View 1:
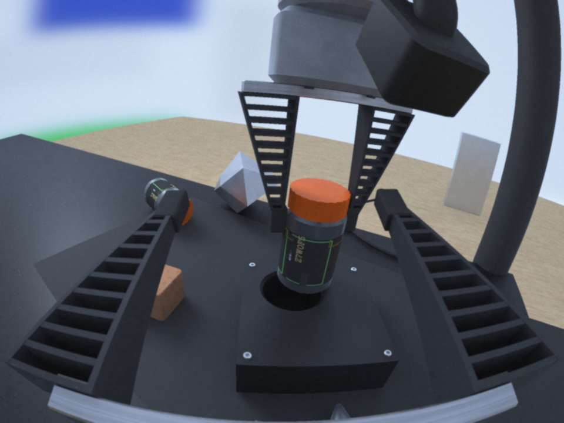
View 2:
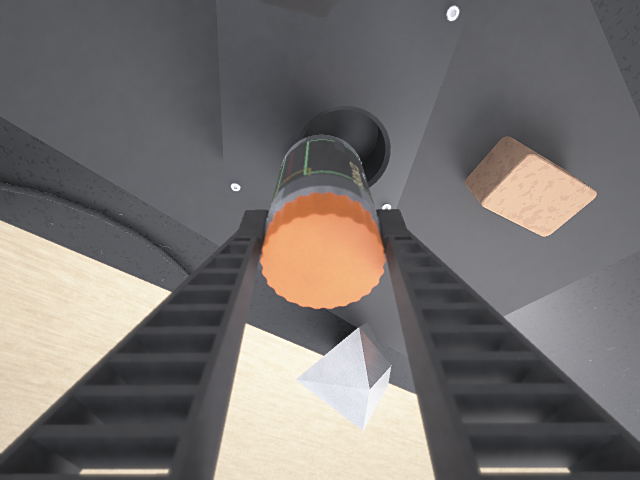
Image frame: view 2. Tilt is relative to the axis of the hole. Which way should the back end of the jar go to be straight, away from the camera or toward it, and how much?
Away from the camera, 3 degrees.
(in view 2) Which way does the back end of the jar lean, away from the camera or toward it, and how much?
Toward the camera, 3 degrees.
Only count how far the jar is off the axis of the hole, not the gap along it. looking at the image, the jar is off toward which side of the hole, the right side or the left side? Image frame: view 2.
the left side
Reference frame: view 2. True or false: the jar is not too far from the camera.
False
